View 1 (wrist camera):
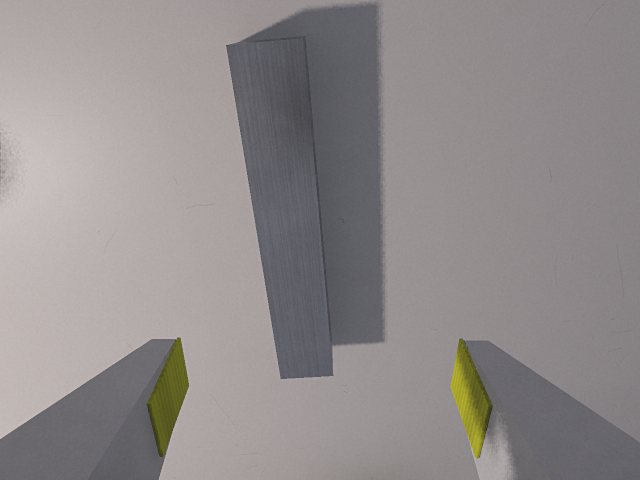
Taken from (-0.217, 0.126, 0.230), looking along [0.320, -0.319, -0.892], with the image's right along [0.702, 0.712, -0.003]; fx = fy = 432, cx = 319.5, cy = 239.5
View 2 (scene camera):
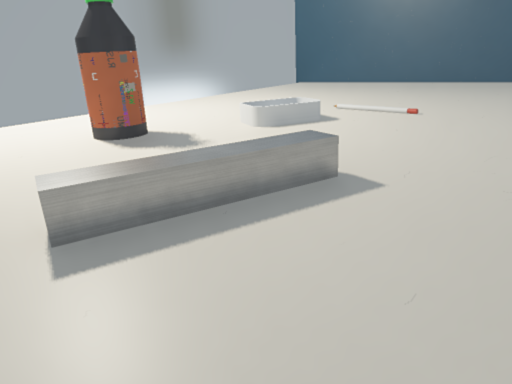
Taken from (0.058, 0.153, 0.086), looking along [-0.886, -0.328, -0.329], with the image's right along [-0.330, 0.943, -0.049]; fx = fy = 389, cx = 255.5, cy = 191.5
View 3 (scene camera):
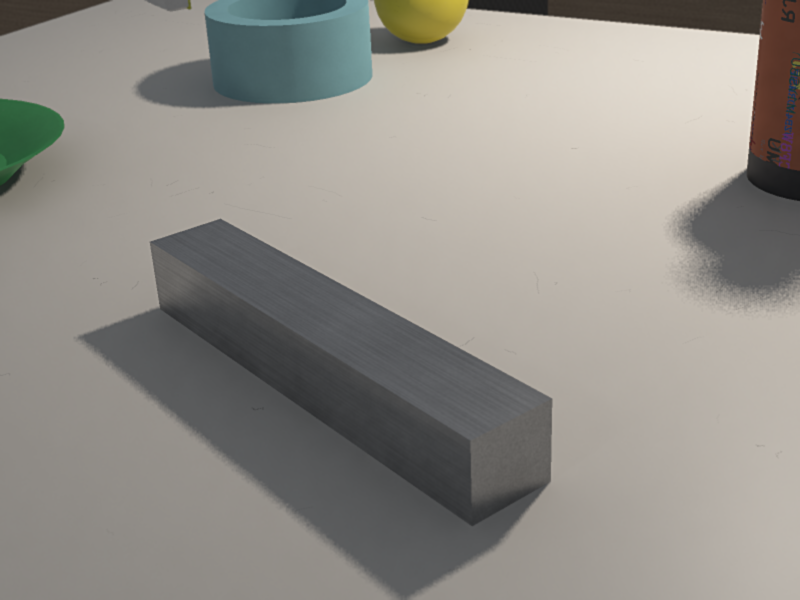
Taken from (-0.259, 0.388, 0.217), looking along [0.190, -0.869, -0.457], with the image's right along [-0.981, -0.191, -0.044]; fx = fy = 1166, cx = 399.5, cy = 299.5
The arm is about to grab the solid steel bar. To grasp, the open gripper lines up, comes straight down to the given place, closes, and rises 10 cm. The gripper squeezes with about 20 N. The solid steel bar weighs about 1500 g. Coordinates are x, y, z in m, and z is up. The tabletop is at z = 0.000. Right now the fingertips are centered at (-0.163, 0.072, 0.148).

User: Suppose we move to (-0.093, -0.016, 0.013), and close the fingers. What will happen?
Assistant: It swings in the fingers, since they grip too far from its center of mass.

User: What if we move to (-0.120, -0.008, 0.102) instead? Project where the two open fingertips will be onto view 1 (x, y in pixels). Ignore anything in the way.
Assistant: (181, 438) and (334, 439)

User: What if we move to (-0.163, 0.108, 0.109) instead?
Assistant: (293, 207) and (514, 208)

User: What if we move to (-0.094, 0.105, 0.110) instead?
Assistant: (428, 343) and (617, 343)

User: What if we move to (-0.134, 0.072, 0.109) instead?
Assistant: (282, 328) and (473, 329)

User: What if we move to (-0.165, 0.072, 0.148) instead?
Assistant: (179, 357) and (450, 359)
